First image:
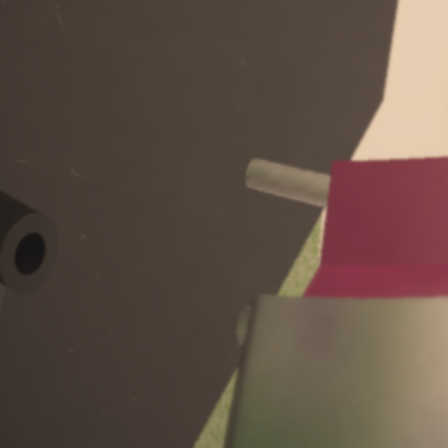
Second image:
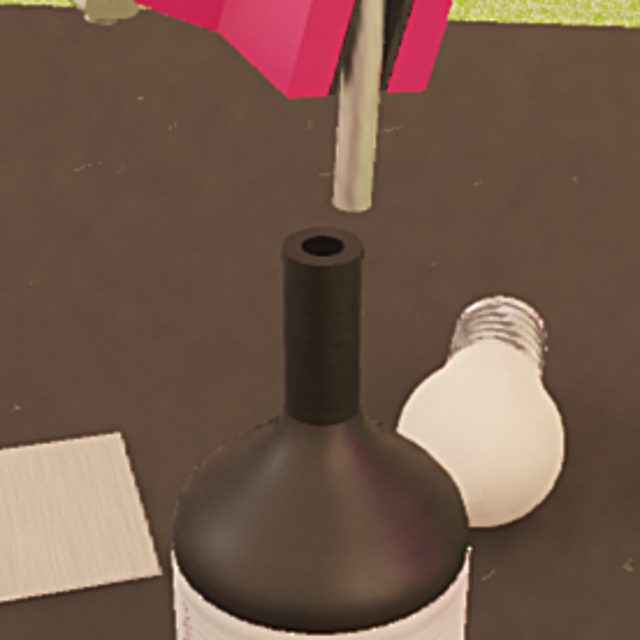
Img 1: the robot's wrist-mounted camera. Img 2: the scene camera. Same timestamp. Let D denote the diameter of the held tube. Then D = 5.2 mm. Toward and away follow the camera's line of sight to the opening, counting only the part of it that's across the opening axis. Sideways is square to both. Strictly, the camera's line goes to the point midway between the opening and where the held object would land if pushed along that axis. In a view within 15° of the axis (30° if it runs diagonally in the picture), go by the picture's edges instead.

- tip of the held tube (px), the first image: (252, 172)
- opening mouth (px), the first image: (30, 254)
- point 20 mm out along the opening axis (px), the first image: (134, 308)
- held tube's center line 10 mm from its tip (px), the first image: (306, 186)
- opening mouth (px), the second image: (323, 246)
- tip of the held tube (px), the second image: (351, 203)
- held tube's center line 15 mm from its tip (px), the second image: (359, 101)
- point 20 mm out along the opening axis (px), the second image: (323, 133)
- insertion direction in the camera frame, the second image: [-0.02, 0.85, 0.53]
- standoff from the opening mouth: 24 mm
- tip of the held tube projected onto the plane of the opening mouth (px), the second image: (349, 349)
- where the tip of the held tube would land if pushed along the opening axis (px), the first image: (139, 137)
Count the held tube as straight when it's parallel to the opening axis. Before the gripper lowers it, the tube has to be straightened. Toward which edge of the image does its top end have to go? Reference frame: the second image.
Left
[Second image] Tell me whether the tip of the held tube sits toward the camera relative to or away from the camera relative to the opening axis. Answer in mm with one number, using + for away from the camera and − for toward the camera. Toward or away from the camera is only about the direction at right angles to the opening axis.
-32
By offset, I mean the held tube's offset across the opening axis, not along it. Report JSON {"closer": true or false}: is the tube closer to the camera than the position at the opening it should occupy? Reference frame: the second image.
{"closer": true}
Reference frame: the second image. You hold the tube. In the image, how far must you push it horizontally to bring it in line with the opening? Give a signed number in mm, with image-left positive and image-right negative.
+4 mm
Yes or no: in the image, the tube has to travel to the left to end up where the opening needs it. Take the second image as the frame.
Yes
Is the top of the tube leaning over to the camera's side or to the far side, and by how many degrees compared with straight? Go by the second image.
To the far side, 2 degrees.
